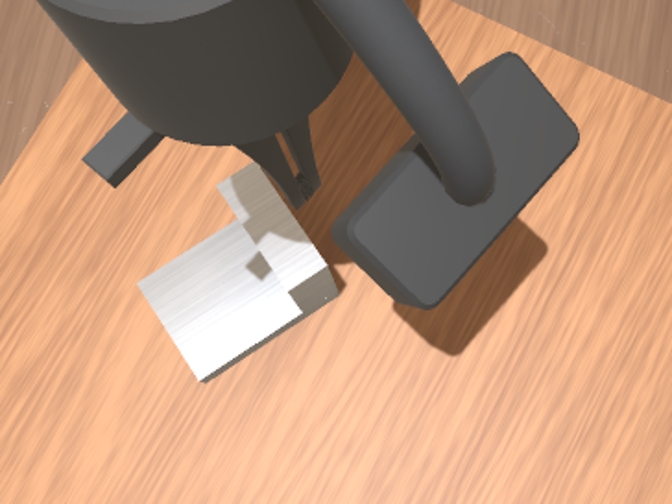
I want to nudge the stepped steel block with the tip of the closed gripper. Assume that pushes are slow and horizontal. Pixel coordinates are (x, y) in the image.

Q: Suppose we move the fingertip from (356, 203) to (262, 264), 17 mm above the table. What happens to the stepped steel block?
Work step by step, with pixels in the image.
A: In the image, it goes mostly left.
The center of mass is at (258, 266).
The push's line passes through the center of mass.
Pushing left, through the center of mass, slides it with almost no turn.
Answer: It slides along with almost no turn.
